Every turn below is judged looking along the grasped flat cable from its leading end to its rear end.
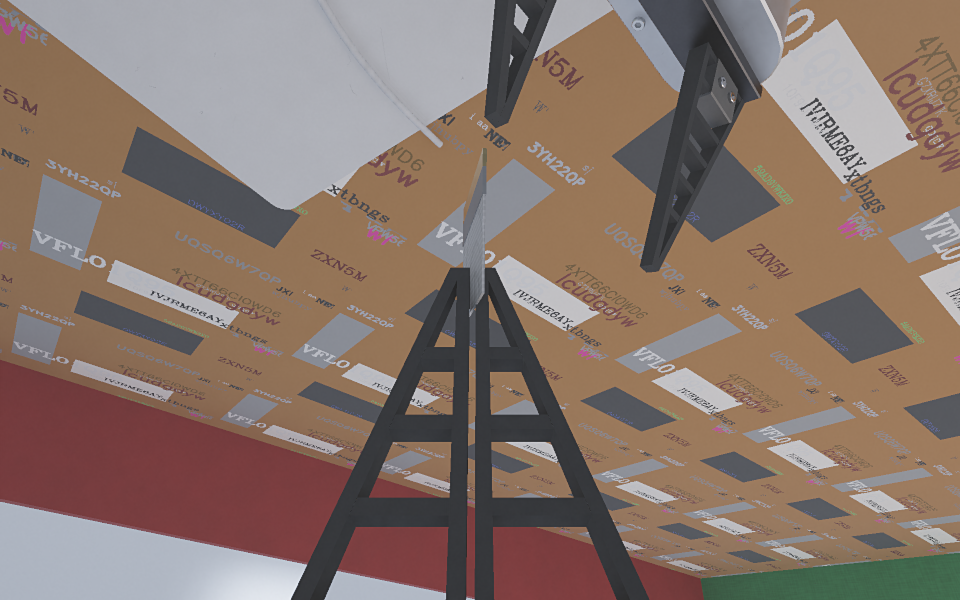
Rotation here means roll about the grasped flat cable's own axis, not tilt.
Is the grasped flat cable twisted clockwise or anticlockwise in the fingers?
Anticlockwise
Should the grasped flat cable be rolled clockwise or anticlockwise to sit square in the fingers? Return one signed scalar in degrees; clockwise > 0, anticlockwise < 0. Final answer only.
+9
